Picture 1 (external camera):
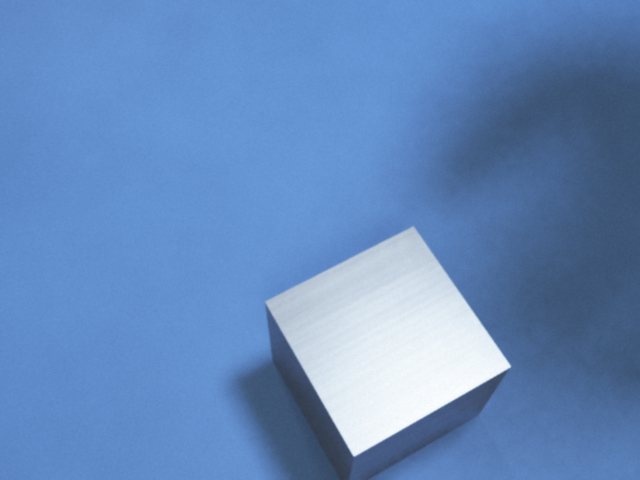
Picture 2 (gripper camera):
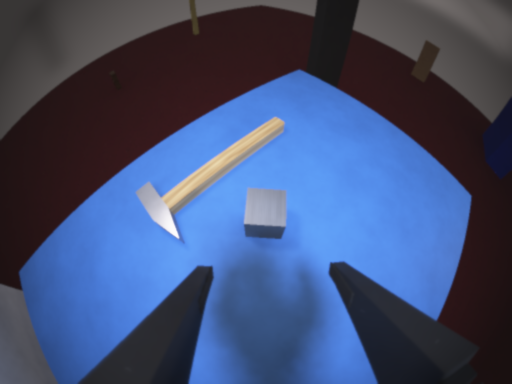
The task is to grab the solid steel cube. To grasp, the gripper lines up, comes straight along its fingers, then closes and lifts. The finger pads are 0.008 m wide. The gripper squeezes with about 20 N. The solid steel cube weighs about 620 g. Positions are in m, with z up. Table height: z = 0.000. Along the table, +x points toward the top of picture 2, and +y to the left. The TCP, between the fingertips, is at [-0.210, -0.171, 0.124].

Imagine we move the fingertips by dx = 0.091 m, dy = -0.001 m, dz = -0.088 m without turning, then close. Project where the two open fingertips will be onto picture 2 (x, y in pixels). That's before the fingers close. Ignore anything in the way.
[235, 200] and [293, 199]

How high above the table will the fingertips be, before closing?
0.037 m

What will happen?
It's held firmly, and lifts cleanly.
